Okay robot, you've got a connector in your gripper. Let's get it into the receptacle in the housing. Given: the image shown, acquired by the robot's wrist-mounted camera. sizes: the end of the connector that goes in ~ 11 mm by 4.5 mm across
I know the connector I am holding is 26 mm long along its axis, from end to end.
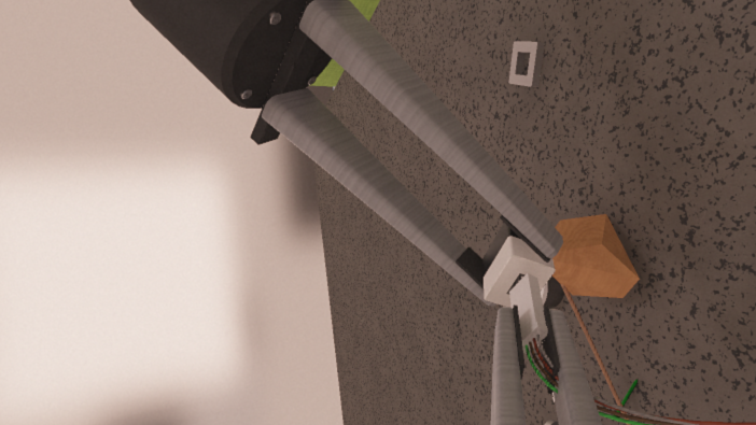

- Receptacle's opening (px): [518, 285]
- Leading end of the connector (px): [523, 284]
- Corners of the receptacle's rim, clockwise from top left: [519, 273], [531, 277], [517, 297], [506, 293]
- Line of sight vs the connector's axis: 43°
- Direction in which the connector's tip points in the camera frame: [0.02, -0.59, 0.81]
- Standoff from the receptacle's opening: 2.8 mm
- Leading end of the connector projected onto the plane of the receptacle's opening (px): [522, 279]
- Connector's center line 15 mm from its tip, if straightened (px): [527, 315]

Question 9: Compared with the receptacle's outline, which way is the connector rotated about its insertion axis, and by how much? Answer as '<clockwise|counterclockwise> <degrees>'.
clockwise 10

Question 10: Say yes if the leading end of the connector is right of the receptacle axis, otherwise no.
Yes

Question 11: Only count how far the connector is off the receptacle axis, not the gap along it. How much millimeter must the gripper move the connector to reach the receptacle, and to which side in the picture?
1.7 mm to the left

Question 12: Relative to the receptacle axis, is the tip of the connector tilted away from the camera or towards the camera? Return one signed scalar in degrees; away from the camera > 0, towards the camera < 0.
0

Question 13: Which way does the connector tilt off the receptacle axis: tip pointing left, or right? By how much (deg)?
0°

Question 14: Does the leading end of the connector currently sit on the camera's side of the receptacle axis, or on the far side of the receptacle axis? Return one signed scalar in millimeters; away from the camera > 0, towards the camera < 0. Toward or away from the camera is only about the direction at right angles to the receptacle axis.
-2.9

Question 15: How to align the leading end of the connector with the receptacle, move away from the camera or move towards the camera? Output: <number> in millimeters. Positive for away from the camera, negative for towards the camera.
2.9

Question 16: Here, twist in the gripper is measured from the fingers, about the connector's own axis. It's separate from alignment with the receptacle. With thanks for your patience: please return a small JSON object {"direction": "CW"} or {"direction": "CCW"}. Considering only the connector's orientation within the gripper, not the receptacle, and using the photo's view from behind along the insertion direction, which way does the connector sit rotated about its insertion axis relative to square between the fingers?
{"direction": "CW"}

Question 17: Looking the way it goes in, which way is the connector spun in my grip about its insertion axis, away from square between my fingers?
Clockwise
